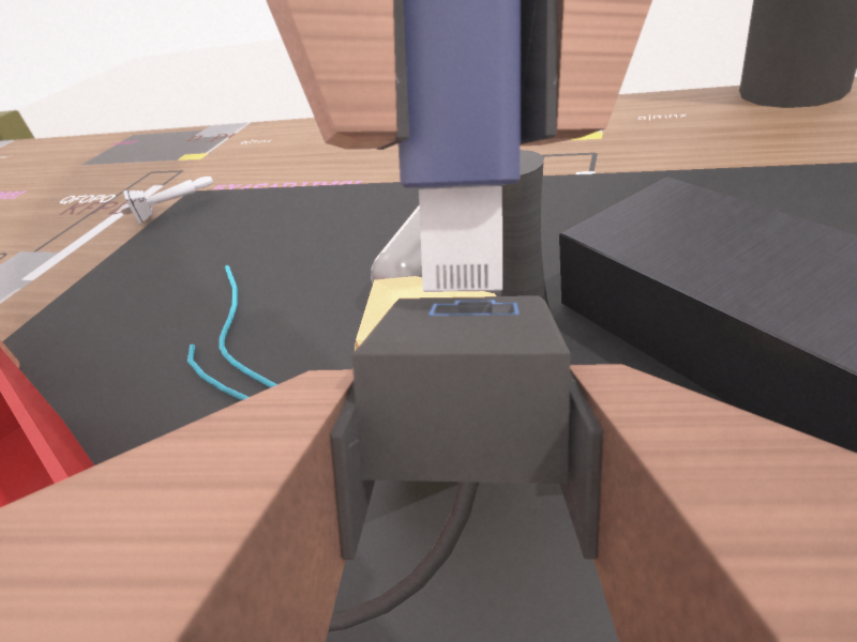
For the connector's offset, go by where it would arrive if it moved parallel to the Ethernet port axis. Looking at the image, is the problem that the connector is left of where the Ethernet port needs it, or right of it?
It's left of it.
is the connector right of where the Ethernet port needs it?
no
